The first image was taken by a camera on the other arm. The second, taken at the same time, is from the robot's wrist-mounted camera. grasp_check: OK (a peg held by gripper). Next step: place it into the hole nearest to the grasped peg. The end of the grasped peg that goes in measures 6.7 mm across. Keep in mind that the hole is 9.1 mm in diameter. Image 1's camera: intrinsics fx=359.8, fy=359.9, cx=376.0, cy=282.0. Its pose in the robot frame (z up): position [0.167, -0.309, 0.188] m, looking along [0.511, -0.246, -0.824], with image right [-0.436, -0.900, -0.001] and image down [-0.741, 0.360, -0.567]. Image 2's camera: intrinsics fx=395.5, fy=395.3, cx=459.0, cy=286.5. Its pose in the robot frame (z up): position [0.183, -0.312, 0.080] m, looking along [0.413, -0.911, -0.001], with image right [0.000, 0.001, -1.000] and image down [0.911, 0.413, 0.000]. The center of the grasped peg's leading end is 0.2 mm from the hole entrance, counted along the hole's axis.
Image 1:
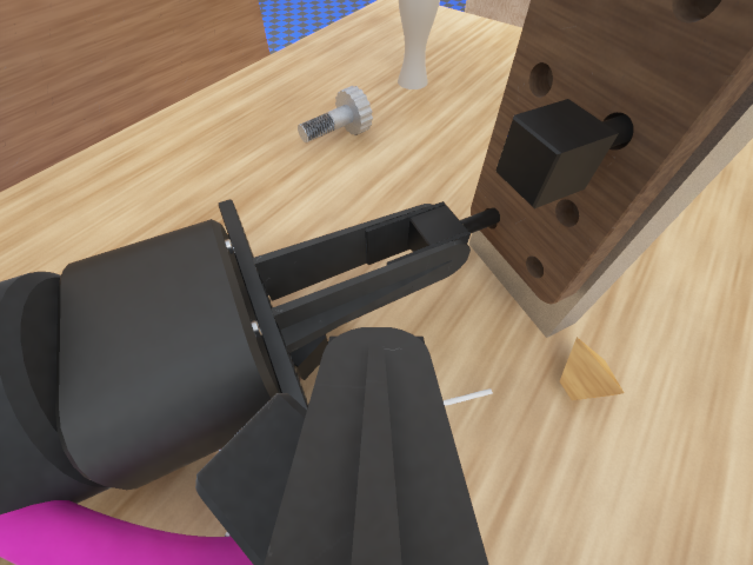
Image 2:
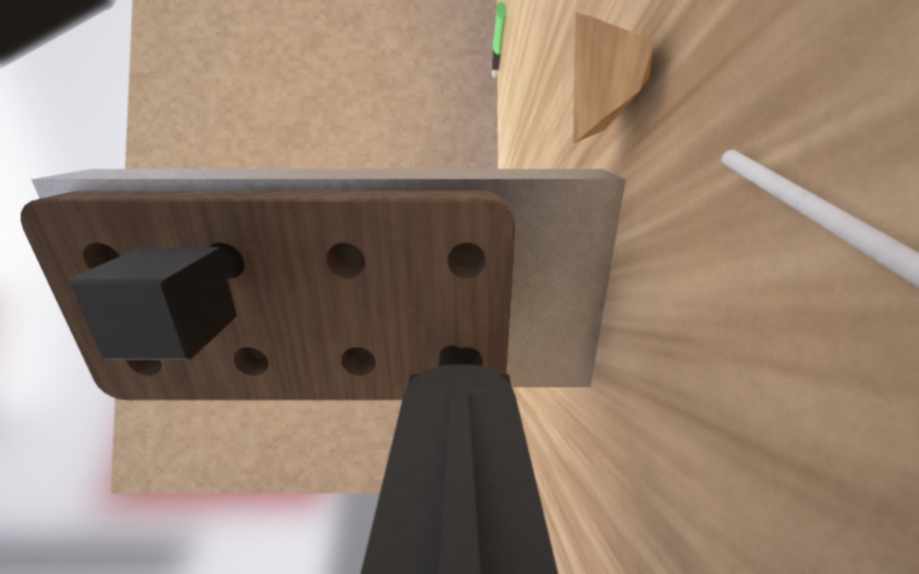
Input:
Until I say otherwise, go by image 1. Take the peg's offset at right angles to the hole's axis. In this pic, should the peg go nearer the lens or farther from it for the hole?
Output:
Farther
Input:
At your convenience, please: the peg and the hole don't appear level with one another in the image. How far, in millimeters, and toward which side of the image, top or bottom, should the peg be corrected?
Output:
Toward the bottom, 0.6 mm
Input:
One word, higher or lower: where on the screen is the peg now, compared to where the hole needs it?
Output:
higher
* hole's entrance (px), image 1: [490, 218]
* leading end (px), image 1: [494, 215]
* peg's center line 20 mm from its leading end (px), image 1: [453, 231]
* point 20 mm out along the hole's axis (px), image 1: [449, 234]
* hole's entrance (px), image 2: [465, 361]
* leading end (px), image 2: [452, 356]
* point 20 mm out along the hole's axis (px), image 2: [467, 415]
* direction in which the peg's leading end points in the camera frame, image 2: [0.00, -0.41, 0.91]
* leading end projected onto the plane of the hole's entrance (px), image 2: [452, 355]
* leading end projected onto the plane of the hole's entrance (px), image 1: [495, 215]
